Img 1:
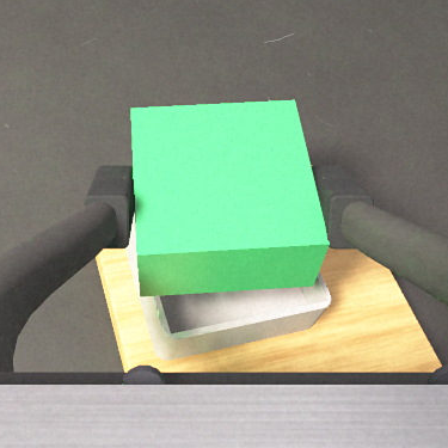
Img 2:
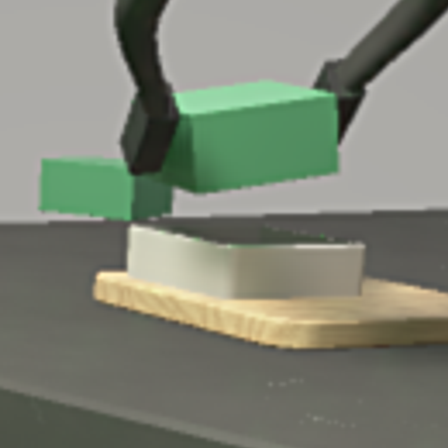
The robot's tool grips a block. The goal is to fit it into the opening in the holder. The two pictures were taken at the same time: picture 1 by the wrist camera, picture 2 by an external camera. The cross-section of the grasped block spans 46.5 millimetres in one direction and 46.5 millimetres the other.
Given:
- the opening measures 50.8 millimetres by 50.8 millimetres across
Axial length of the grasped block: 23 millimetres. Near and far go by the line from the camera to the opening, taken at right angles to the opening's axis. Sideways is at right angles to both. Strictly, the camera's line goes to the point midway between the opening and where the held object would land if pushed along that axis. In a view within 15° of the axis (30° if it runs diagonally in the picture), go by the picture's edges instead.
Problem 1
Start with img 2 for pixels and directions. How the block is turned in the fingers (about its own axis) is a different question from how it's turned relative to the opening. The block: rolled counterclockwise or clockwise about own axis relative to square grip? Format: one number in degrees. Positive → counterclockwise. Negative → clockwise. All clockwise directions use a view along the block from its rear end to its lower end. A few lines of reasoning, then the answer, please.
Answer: Across its lower end, its midline runs from (165, 185) to (304, 164)
Square in the fingers, that would run from (163, 184) to (306, 164)
So it's rolled about 4° counterclockwise
Answer: 4

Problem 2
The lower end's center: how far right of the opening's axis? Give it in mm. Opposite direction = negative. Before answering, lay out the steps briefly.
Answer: Lower end at (235, 174), opening at (247, 235)
Gap along the axis ≈ 18.6 mm
Pushed straight in, it lands at (231, 236)
Its miss has a component of 15.9 px left
Scale that way ≈ 3.25 px/mm
Offset = 15.9 / 3.25 = 4.9 mm
Answer: -4.9

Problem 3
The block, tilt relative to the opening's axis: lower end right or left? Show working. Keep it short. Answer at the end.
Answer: Lower end at (235, 174)
20 mm back along its center line: (232, 107)
If it were straight, that would be at (241, 107)
The difference has a component of 9.2 px left
At about 3.32 px/mm, that's 9.2 / 3.32 = 2.8 mm
Its rear end leans asin(2.8 / 20) = 8° that way, so its lower end points right
Answer: Right

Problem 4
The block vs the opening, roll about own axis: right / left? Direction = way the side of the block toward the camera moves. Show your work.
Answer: Across its lower end, its midline runs from (165, 185) to (304, 164)
Matched to the opening, that would run from (174, 187) to (295, 162)
So it's rolled about 13° left
Answer: Left

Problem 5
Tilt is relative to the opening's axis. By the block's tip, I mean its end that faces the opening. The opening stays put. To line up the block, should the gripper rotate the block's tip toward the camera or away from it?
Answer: Rotate the tip 6° toward the camera.

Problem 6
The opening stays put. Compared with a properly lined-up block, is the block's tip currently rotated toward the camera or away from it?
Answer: The tip is rotated 6° away from the camera.

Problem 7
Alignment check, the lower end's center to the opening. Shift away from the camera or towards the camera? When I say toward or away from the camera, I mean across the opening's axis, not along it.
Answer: Away

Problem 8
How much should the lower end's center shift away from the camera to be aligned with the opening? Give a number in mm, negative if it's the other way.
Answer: 5.7

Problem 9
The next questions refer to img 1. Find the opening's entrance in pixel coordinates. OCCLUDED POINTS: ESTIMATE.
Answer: (224, 243)

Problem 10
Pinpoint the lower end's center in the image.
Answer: (217, 217)

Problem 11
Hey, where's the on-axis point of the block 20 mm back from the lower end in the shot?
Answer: (221, 177)

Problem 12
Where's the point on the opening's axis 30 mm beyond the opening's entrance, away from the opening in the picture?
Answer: (249, 186)

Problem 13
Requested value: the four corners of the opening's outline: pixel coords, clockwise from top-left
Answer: (126, 189), (267, 170), (328, 300), (170, 333)

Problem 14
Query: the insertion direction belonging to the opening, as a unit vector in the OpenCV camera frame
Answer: [-0.17, 0.62, 0.76]

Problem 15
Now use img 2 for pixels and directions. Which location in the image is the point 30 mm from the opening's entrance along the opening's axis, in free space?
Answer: (255, 136)

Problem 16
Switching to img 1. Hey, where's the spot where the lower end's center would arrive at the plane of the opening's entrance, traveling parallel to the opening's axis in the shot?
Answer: (204, 251)

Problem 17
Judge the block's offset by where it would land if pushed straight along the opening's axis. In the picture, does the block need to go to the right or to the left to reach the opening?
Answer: It needs to go to the right.

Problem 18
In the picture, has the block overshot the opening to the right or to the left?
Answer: It has overshot to the left.
